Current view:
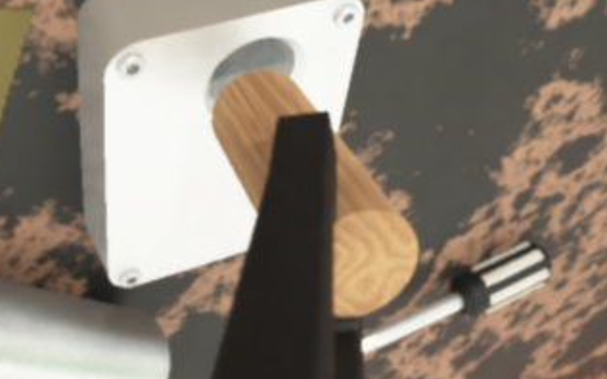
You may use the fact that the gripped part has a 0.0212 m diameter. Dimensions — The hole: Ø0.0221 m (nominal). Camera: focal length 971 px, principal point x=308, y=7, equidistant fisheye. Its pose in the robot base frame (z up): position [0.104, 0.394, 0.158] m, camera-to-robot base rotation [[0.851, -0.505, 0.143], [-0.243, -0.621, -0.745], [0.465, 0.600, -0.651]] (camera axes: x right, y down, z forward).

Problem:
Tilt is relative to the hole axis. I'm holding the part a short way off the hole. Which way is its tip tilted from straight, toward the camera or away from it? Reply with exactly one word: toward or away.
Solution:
away
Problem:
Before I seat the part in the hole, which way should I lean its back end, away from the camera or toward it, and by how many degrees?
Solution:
Away from the camera, by 22.4 degrees.
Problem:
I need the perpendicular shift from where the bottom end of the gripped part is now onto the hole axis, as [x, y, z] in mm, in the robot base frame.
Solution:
[4.0, -5.1, 0.0]
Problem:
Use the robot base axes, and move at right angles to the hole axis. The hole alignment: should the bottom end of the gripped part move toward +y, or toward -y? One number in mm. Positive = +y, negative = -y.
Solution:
-5
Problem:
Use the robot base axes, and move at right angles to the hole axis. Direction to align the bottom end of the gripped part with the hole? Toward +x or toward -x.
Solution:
+x
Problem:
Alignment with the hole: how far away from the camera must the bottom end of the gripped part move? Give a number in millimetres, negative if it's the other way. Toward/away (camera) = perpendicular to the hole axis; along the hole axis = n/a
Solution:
5
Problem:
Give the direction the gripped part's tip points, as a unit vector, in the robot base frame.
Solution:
[0.02, -0.38, -0.92]
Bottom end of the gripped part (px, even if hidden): x=256, y=111
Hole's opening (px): x=256, y=80
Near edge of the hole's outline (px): x=239, y=54
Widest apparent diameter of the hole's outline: 96 px
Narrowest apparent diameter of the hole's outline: 61 px
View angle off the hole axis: 51.1 degrees
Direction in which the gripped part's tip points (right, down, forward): [-0.32, -0.33, 0.89]
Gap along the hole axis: 11 mm
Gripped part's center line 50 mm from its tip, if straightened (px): x=373, y=288
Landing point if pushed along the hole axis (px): x=234, y=77
